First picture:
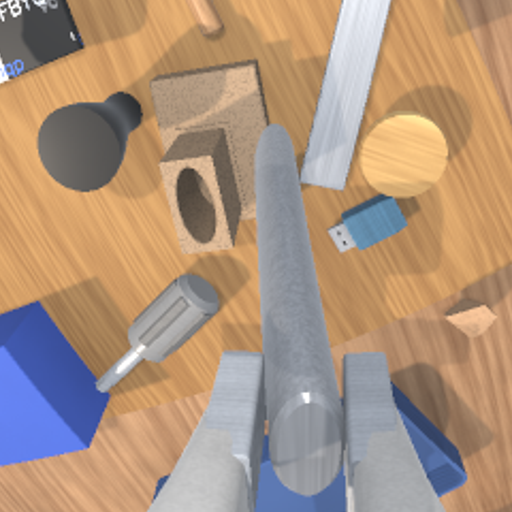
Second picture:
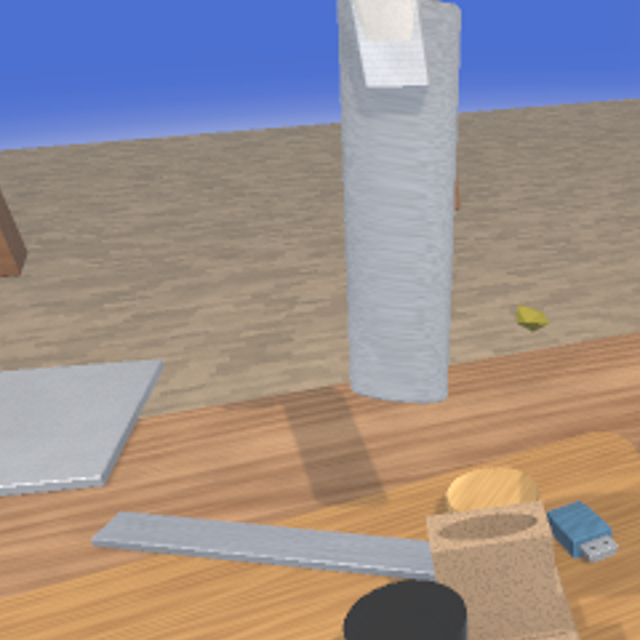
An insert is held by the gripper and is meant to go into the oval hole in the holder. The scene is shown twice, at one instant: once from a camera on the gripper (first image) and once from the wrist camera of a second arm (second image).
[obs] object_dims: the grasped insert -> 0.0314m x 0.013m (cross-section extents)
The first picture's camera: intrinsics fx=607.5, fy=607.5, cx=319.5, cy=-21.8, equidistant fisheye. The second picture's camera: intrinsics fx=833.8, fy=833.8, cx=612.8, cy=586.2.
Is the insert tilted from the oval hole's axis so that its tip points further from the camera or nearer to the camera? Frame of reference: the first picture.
Nearer
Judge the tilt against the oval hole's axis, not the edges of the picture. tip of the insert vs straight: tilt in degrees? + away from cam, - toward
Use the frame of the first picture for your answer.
-7°
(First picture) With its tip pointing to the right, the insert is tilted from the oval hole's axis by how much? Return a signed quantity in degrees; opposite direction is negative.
-7
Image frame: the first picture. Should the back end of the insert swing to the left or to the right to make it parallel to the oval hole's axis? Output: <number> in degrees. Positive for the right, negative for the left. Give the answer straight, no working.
-7
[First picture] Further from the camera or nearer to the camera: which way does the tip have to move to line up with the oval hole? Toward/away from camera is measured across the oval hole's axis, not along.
Further
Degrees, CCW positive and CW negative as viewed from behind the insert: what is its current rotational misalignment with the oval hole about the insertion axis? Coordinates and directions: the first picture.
-10°
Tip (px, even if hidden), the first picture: (275, 166)
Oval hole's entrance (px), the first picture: (196, 206)
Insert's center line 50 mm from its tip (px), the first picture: (284, 258)
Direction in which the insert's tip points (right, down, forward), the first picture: [-0.11, -0.17, 0.98]
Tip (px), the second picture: (399, 395)
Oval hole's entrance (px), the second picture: (488, 525)
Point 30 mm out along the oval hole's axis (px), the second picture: (478, 445)
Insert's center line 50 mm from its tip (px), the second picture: (399, 237)
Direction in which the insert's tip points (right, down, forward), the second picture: [-0.15, 0.81, 0.56]
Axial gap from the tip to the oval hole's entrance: 31.8 mm
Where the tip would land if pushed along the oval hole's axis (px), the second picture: (413, 477)
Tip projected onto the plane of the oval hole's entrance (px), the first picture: (277, 139)
